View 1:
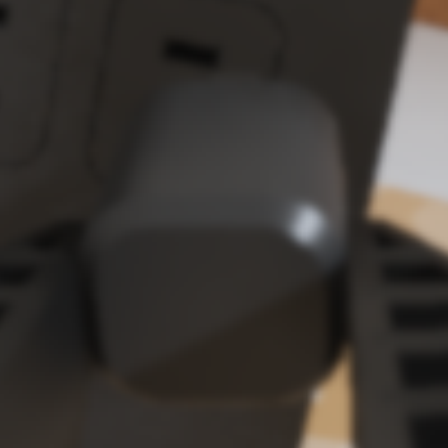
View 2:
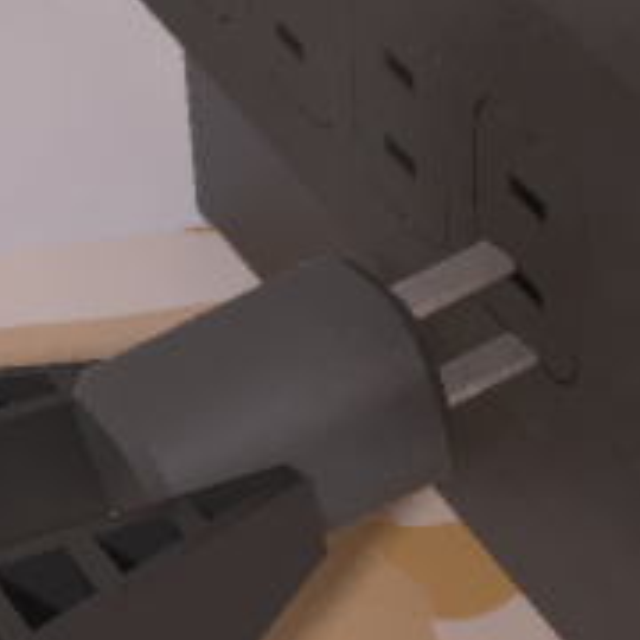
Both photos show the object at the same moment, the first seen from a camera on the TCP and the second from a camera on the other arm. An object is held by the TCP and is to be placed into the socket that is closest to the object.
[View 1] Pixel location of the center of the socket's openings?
(183, 97)
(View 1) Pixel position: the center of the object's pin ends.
(239, 120)
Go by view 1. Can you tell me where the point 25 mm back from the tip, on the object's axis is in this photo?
(228, 201)
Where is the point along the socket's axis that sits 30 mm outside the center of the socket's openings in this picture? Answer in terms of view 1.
(163, 154)
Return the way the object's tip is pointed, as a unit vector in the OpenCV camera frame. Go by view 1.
[0.01, -0.30, 0.95]
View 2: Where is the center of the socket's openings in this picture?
(525, 244)
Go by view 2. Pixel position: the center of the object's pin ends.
(514, 300)
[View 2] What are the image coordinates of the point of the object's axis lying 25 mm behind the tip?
(328, 393)
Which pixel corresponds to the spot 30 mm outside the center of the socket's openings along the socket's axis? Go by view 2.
(302, 322)
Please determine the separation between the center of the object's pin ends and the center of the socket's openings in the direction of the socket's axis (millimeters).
6.6
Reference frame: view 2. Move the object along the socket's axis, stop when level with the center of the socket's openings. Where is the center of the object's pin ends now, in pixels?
(562, 283)
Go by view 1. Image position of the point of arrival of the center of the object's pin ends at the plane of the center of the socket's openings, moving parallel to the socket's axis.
(241, 109)
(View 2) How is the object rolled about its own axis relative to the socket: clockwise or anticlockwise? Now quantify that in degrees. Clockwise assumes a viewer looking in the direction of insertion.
13° anticlockwise
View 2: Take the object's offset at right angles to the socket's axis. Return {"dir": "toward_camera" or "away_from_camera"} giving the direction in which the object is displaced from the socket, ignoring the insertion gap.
{"dir": "toward_camera"}
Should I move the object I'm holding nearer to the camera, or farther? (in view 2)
I should move it farther.
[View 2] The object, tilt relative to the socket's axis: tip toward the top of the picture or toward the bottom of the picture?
Up
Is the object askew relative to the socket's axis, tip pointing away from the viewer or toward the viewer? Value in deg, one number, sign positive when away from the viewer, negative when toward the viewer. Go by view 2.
-6
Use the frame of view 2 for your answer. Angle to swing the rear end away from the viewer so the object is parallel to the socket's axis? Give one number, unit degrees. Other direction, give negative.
-6
